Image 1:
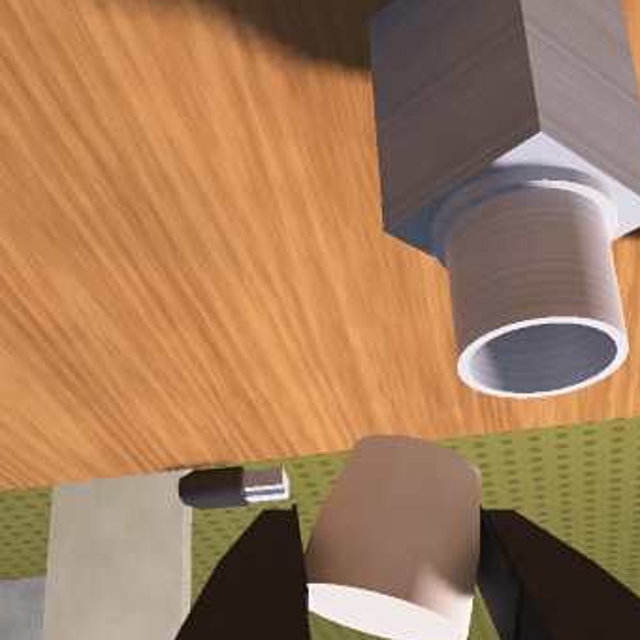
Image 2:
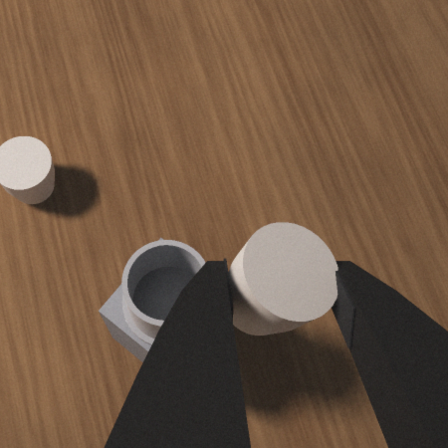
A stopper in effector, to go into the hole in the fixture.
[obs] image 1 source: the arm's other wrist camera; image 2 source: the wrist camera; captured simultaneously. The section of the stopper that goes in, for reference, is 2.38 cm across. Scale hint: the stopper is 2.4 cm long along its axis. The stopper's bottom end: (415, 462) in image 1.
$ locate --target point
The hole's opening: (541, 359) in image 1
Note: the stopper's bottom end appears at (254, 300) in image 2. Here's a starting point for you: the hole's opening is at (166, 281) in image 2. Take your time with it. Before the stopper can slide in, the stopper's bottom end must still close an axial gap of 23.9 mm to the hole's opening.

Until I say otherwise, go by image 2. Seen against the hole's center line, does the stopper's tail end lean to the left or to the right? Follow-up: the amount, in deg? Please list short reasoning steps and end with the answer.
Leading end at (254, 300)
20 mm back along its center line: (285, 275)
If it were straight, that would be at (262, 281)
The difference has a component of 23.5 px to the right
At about 4.12 px/mm, that's 23.5 / 4.12 = 5.7 mm
Its tail end leans asin(5.7 / 20) = 17° that way, so its leading end points to the left
So: 17° right
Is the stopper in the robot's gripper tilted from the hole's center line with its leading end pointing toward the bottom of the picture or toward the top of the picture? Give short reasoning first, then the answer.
Leading end at (254, 300)
20 mm back along its center line: (285, 275)
If it were straight, that would be at (262, 281)
The difference has a component of 6.5 px toward the top of the picture
At about 3.99 px/mm, that's 6.5 / 3.99 = 1.6 mm
Its tail end leans asin(1.6 / 20) = 5° that way, so its leading end points toward the bottom of the picture
So: Down
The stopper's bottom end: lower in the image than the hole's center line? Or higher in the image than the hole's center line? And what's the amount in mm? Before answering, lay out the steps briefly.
Leading end at (254, 300), hole at (166, 281)
Gap along the axis ≈ 23.9 mm
Pushed straight in, it lands at (246, 319)
Its miss has a component of 37.8 px toward the bottom of the picture
Scale that way ≈ 3.19 px/mm
Offset = 37.8 / 3.19 = 11.8 mm
So: 11.8 mm lower
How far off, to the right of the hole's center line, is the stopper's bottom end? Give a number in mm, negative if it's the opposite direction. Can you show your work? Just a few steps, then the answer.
Leading end at (254, 300), hole at (166, 281)
Gap along the axis ≈ 23.9 mm
Pushed straight in, it lands at (246, 319)
Its miss has a component of 79.8 px to the right
Scale that way ≈ 3.26 px/mm
Offset = 79.8 / 3.26 = 24.5 mm
So: 24.5
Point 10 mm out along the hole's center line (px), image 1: (549, 413)
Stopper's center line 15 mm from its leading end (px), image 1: (392, 557)
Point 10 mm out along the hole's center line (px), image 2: (165, 273)
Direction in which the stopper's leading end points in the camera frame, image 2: [-0.29, 0.43, 0.86]
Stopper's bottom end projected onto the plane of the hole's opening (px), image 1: (404, 323)
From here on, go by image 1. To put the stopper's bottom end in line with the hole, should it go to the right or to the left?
Right
